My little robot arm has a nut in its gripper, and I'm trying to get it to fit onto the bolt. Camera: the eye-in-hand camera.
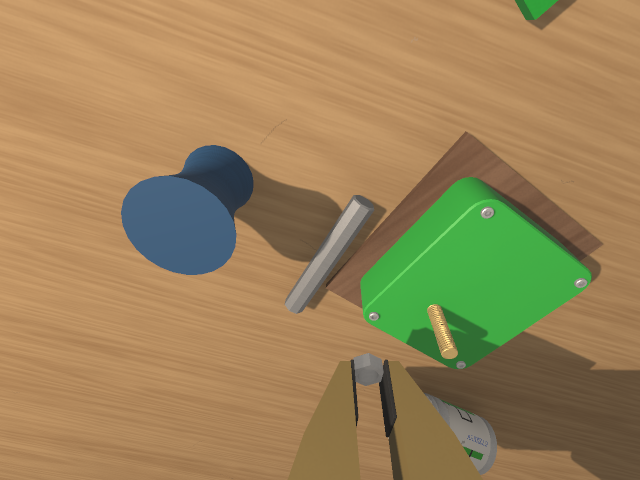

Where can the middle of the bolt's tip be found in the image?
[449, 354]

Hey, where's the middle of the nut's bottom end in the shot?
[366, 362]

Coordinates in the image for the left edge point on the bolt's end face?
[441, 355]

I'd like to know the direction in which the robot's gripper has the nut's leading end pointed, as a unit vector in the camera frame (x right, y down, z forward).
[0.00, -0.53, 0.85]

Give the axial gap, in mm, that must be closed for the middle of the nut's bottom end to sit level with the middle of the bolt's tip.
6.3 mm

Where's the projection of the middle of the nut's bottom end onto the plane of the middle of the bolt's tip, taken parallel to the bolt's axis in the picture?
[364, 348]

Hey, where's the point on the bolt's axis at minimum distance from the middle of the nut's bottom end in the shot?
[455, 369]

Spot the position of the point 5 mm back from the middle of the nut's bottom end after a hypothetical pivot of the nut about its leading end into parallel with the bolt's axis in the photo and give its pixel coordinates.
[367, 375]

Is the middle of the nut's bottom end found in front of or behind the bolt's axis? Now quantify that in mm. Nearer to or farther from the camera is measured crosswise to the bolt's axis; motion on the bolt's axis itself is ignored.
9.9 mm in front

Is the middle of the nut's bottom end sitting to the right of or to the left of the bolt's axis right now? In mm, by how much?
29.0 mm left

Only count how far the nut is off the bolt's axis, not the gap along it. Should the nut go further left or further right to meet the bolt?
right
